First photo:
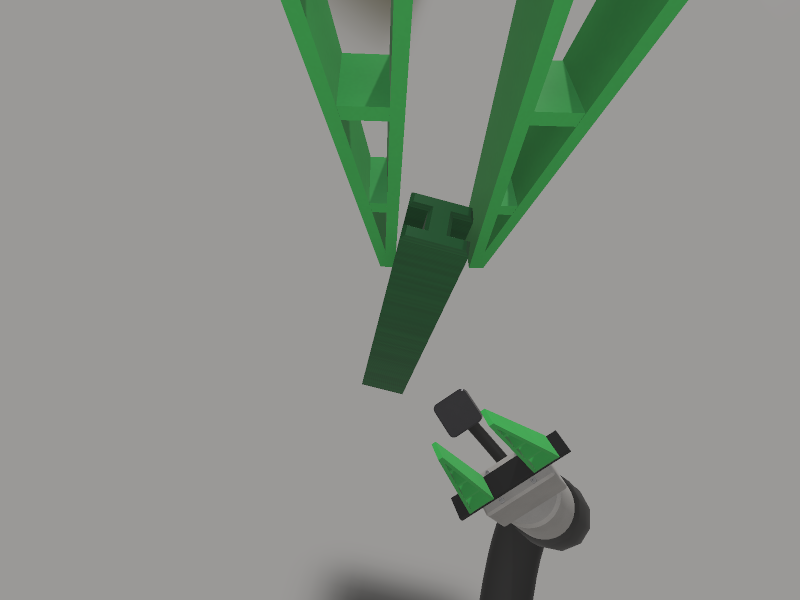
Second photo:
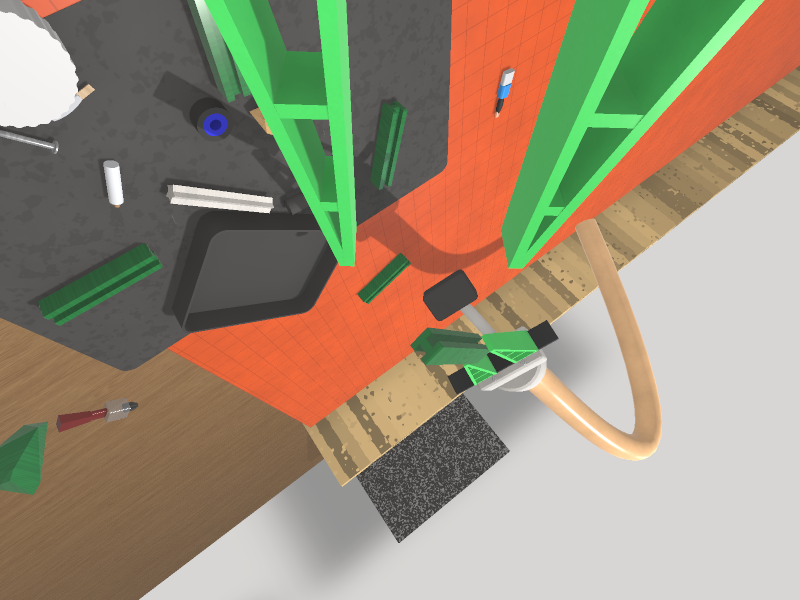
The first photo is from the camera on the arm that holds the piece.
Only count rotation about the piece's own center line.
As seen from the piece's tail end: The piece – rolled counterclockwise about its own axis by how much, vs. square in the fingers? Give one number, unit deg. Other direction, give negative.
-12
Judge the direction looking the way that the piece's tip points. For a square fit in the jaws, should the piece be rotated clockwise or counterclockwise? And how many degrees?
counterclockwise, 12°
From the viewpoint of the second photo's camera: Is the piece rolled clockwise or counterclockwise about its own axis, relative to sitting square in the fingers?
counterclockwise
